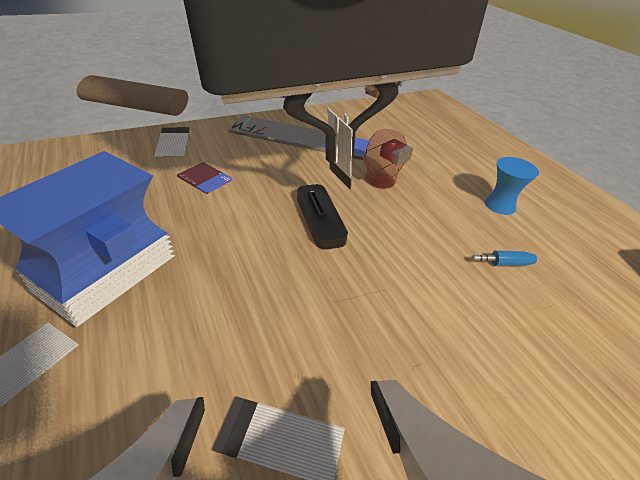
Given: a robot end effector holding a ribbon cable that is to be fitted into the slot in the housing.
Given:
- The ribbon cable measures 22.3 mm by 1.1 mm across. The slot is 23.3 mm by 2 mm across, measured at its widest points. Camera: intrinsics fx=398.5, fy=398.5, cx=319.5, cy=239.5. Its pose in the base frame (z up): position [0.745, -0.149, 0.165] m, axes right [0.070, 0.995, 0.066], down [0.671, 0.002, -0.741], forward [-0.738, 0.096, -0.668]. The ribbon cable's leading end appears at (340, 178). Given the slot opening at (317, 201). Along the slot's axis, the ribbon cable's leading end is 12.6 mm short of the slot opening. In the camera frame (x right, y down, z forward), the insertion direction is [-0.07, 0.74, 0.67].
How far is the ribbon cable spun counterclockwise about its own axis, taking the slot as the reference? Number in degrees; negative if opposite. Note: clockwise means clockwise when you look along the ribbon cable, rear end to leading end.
18
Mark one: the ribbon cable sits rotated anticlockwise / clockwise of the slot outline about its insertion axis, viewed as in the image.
anticlockwise
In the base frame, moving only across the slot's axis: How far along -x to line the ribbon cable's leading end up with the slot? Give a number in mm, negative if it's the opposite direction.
-7.6
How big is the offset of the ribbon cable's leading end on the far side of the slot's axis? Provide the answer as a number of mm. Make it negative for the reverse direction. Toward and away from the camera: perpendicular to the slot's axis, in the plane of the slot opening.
9.6
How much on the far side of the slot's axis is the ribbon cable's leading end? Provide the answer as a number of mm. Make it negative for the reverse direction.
9.6
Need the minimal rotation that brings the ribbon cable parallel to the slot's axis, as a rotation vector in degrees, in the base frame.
[-7, -13, 0]
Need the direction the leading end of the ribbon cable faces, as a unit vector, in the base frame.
[-0.23, 0.13, -0.96]
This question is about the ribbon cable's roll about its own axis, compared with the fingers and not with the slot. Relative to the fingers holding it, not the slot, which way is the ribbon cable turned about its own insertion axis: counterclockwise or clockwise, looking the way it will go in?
Counterclockwise
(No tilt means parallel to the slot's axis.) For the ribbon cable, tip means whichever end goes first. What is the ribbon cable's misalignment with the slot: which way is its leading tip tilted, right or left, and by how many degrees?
Right, 5 degrees
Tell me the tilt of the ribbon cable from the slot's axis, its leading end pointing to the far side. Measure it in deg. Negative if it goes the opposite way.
14
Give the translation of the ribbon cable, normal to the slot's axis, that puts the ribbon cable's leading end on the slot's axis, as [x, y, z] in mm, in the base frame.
[7.6, -14.4, 0.0]
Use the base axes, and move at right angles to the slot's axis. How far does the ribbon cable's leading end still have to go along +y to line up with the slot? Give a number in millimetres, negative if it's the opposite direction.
-14.4
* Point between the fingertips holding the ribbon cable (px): (339, 159)
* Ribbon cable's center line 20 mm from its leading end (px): (339, 155)
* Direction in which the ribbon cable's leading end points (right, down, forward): [0.05, 0.56, 0.83]
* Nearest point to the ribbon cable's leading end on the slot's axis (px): (318, 185)
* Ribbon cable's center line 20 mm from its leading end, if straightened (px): (343, 151)
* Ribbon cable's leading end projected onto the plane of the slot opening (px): (338, 194)
